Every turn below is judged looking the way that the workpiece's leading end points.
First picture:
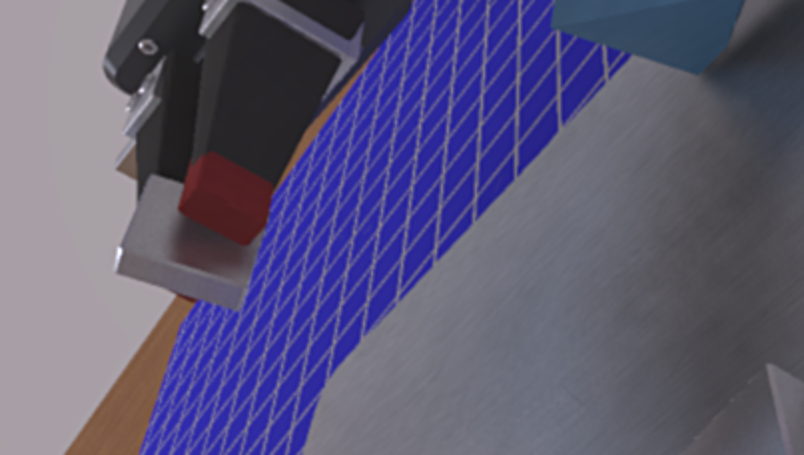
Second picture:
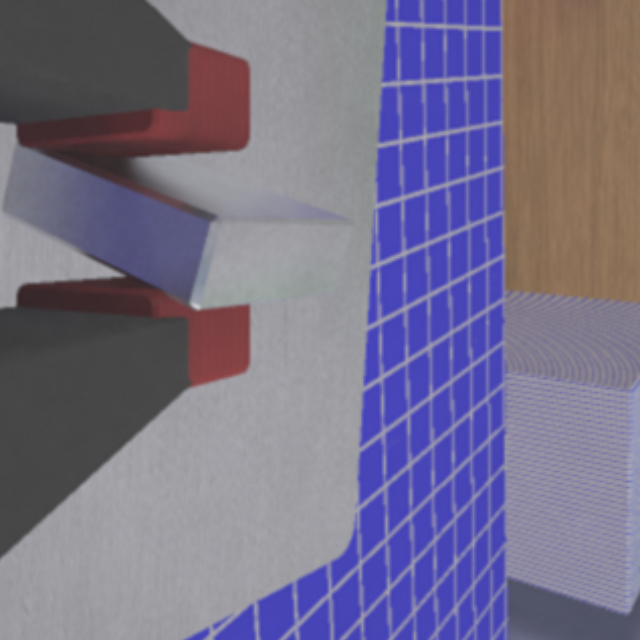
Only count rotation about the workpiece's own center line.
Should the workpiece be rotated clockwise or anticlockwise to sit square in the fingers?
anticlockwise
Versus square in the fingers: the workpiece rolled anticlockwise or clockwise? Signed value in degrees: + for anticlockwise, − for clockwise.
-18.1
